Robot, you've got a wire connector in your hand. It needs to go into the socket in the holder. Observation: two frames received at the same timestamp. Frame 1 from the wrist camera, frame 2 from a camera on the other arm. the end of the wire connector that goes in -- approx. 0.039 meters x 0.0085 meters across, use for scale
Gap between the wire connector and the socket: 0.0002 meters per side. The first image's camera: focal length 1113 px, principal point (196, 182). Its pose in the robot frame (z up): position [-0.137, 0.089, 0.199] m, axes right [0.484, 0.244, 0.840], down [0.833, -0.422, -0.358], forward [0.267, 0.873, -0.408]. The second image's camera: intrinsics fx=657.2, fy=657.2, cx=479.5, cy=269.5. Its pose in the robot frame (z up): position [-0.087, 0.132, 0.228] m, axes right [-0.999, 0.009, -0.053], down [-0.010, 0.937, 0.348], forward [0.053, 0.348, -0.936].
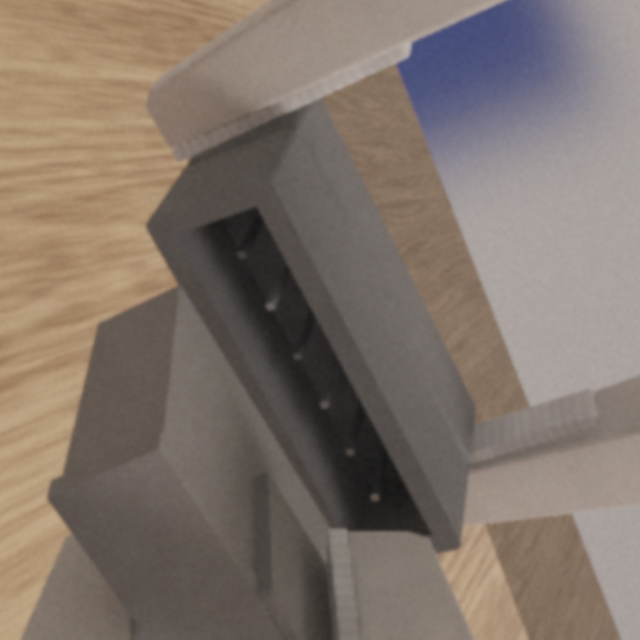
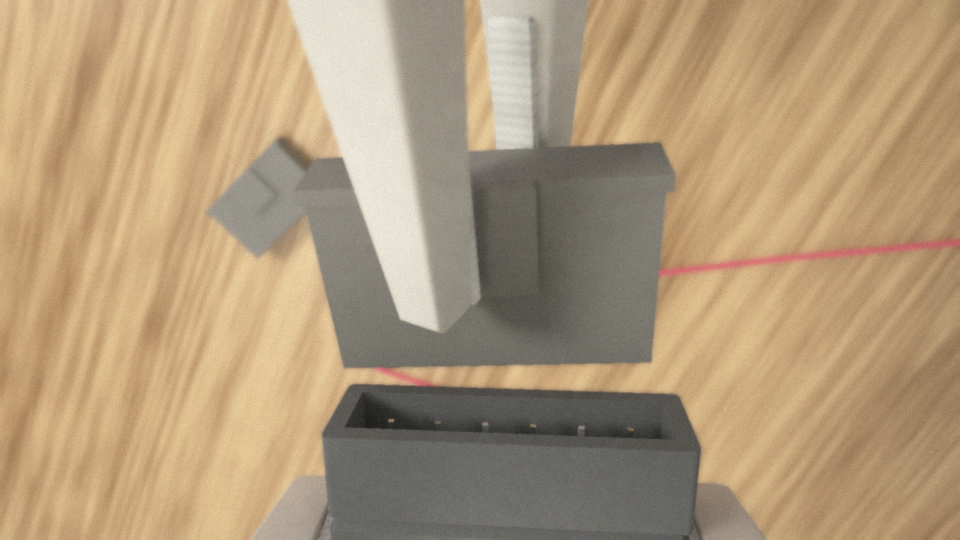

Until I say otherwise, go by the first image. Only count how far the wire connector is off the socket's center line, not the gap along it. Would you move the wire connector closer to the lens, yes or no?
Yes
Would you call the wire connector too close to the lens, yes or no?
No
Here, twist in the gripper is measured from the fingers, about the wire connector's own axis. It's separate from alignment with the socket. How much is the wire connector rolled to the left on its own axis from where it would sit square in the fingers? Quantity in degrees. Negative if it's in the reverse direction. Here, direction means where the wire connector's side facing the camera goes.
28
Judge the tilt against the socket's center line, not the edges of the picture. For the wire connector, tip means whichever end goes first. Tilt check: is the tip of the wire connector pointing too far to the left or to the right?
left
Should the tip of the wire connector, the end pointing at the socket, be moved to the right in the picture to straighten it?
Yes
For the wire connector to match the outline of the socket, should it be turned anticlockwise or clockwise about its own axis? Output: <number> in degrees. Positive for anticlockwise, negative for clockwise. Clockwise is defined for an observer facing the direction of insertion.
-1
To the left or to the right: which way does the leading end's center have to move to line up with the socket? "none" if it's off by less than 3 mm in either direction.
right
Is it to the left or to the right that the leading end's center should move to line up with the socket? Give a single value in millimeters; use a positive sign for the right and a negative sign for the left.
4
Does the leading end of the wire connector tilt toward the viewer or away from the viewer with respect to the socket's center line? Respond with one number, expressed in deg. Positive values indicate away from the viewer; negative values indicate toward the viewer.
8
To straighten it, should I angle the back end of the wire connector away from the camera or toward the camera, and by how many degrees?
Away from the camera, 8 degrees
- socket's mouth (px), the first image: (307, 390)
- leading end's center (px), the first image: (240, 461)
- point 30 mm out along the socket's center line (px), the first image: (227, 632)
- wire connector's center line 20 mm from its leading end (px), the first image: (240, 616)
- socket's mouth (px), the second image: (509, 414)
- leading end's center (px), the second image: (495, 346)
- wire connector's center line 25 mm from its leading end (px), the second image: (482, 171)
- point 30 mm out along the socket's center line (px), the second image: (511, 174)
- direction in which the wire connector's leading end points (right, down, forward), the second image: [0.07, 0.84, 0.53]
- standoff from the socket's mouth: 6 mm
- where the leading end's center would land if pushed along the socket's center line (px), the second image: (495, 387)
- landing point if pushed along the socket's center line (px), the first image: (255, 422)
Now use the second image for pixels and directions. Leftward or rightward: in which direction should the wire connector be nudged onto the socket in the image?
Rightward
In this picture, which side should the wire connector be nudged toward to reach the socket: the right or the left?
It should be nudged toward the right.
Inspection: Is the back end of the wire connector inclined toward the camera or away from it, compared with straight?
The back end is inclined 15° toward the camera.
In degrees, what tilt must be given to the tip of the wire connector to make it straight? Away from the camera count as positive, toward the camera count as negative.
-15°
